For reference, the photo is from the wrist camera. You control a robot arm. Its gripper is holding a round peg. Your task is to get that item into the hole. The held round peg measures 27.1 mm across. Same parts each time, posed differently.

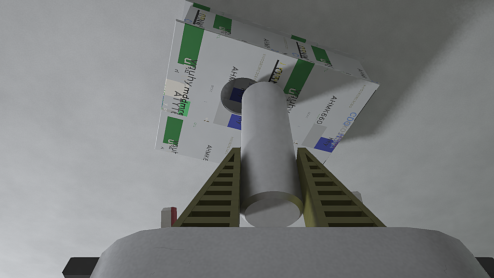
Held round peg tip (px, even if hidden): x=263, y=98
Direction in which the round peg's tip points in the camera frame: [0.00, -0.68, 0.74]
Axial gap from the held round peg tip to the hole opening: 1.9 mm

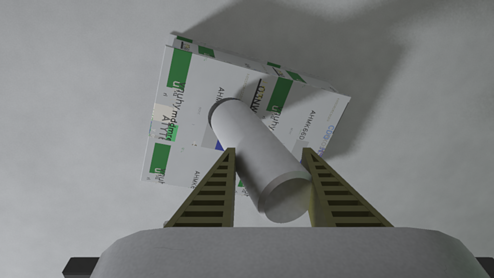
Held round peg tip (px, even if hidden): x=230, y=118
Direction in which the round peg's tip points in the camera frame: [-0.33, -0.46, 0.83]
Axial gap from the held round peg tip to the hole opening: 6.1 mm

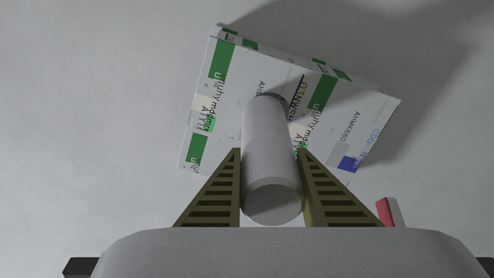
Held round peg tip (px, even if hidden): x=263, y=113
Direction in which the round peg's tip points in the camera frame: [0.00, -0.52, 0.86]
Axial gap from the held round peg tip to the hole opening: 0.6 mm

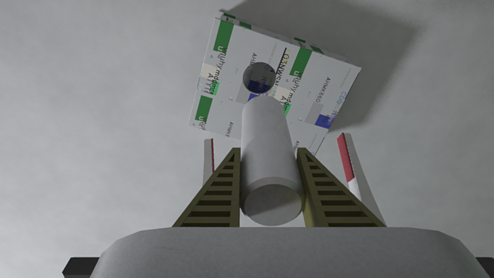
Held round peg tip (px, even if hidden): x=263, y=113
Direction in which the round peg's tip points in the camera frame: [0.00, -0.52, 0.86]
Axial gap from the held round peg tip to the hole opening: 66.4 mm
